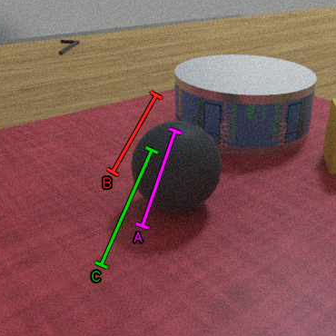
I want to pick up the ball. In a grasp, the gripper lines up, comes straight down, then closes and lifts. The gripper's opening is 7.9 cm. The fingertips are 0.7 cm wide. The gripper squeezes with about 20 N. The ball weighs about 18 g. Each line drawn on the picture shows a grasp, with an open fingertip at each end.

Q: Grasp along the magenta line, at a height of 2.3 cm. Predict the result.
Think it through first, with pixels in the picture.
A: Open fingertips: (142, 225) and (175, 131)
Way in: clear.
The fingers overlap it by 1.6 cm from their tips.
Width at the pads: 3.6 cm
Once gripped, the pads press on it about 15° from head-on.
Weight: about 18 g
Center of mass: (176, 166), 0.5 cm horizontally from the middle of where it's gripped
The pads can hold that.
Answer: It's held firmly, and lifts cleanly.
